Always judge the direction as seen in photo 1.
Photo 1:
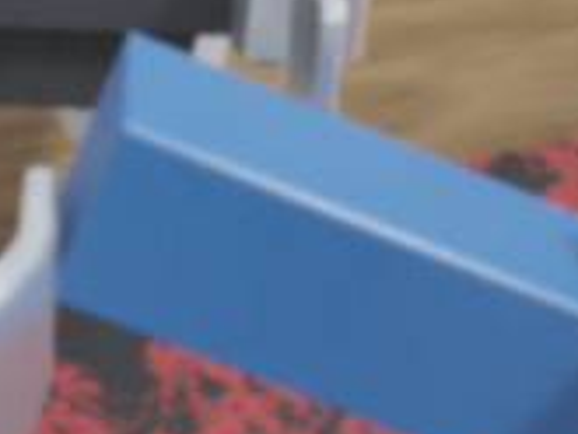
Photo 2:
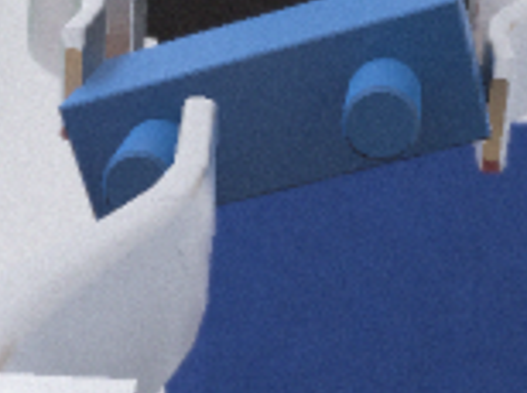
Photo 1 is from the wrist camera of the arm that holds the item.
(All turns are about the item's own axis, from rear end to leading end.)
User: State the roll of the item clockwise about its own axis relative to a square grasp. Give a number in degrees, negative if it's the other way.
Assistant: 20
